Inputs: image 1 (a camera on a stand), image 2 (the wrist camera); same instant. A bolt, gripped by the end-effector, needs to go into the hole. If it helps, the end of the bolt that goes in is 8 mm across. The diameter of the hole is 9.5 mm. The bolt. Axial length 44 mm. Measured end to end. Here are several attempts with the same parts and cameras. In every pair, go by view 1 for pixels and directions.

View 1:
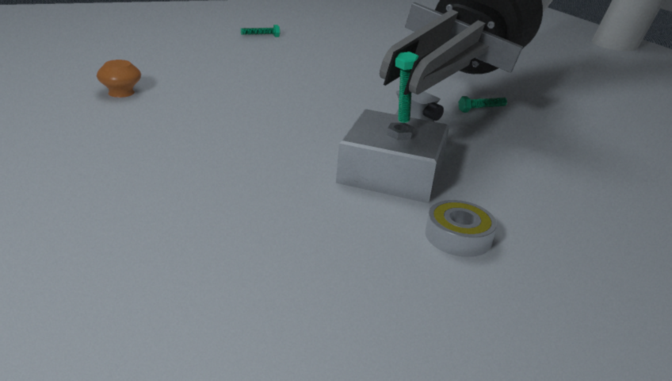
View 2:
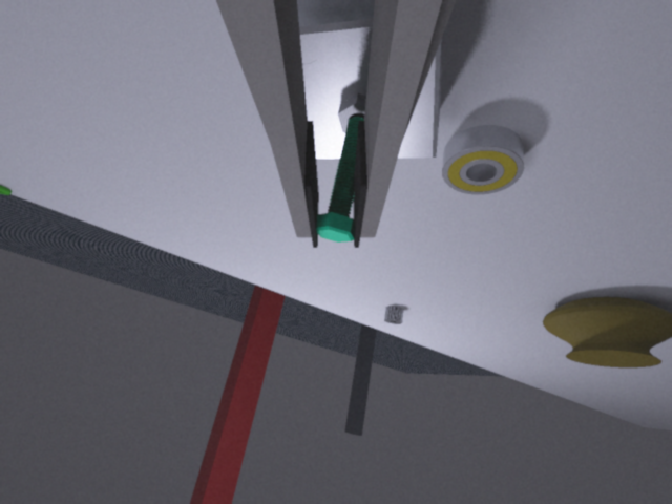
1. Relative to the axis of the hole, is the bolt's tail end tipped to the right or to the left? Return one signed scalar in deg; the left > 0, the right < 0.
5
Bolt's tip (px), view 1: (404, 119)

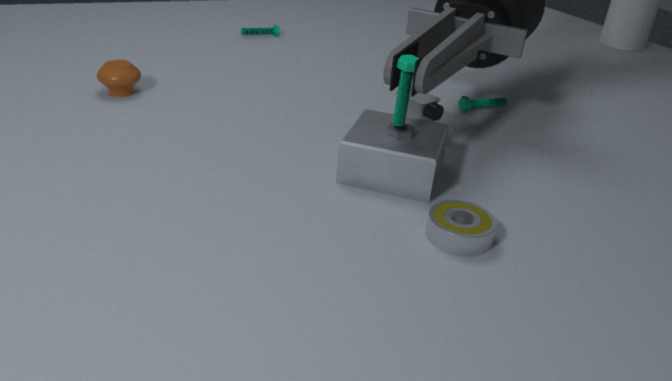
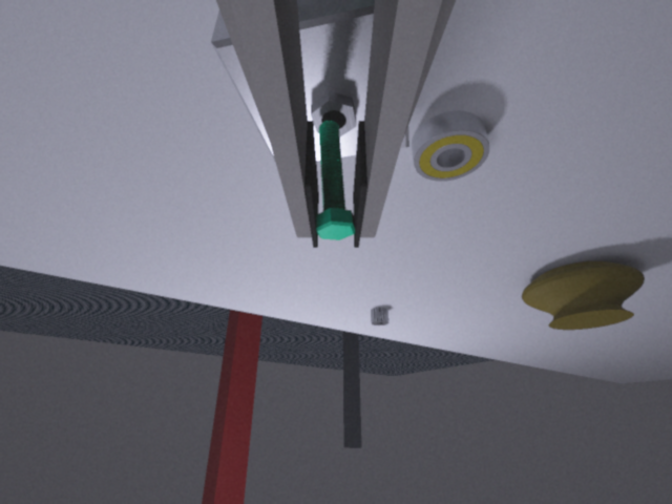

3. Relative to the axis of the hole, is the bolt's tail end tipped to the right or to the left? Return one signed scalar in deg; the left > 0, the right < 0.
-2
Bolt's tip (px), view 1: (398, 123)

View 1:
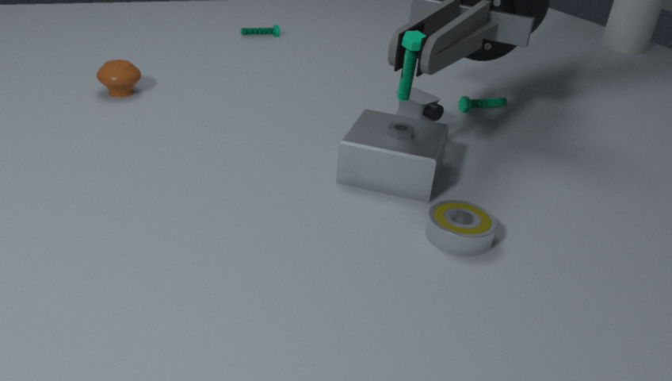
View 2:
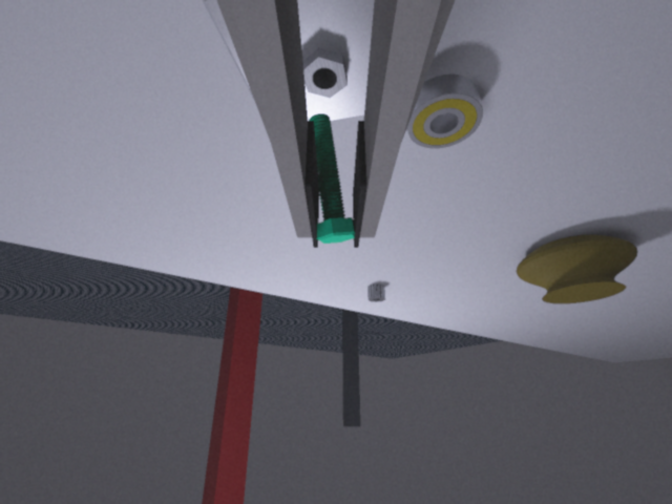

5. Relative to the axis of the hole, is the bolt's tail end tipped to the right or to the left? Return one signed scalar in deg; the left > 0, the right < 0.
-3
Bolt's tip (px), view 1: (403, 97)

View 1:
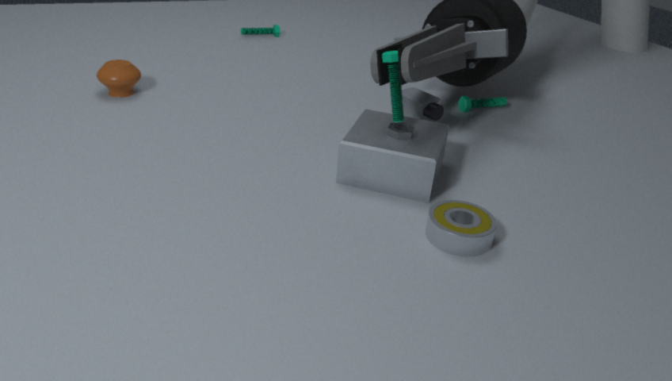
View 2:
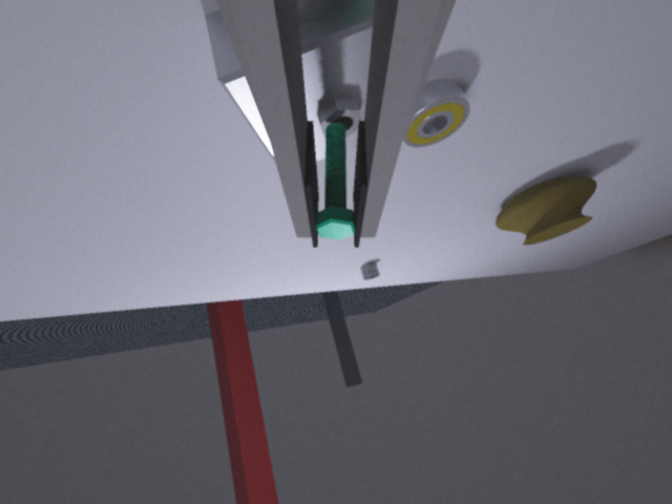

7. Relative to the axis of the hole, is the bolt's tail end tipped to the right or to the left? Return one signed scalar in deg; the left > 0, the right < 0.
12
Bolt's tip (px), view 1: (398, 121)
